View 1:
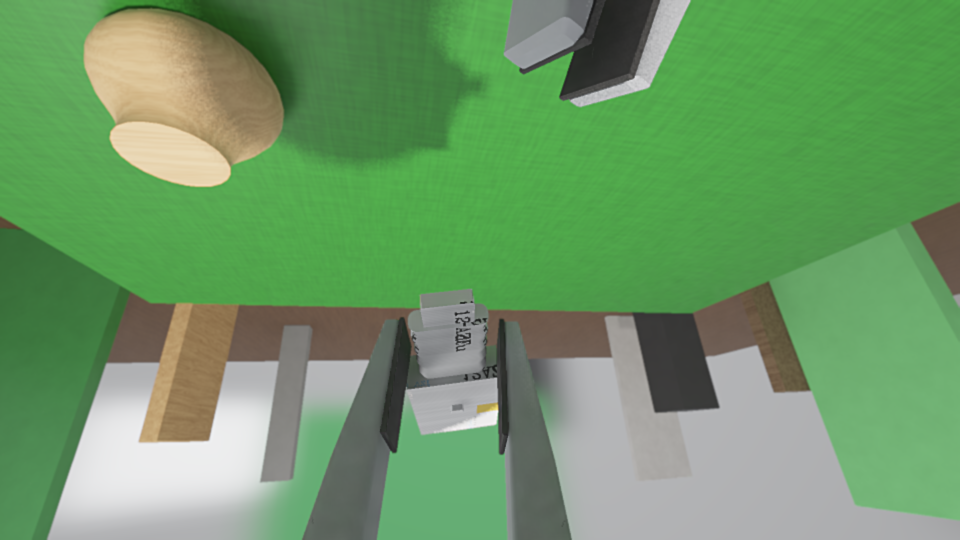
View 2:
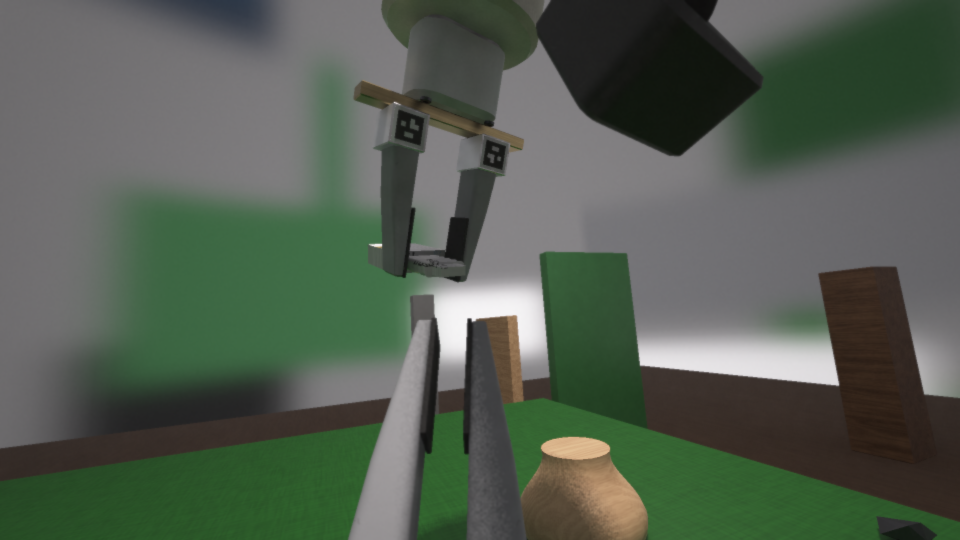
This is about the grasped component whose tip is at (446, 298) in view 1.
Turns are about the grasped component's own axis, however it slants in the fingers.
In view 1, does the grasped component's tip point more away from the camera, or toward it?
toward

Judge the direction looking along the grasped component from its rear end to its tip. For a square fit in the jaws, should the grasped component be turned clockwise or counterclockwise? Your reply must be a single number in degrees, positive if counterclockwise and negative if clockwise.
9
